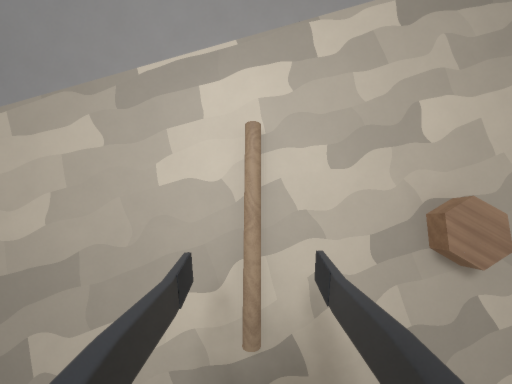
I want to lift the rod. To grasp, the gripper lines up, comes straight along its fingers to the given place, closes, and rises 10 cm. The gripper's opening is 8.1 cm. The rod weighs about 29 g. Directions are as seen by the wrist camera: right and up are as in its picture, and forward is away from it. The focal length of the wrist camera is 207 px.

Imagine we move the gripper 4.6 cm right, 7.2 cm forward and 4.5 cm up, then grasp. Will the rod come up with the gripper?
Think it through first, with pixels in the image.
Open fingertips: (260, 195) and (340, 195)
Their height above the table: 1.0 cm
Way in: a finger hits the rod at (255, 208).
Answer: No.
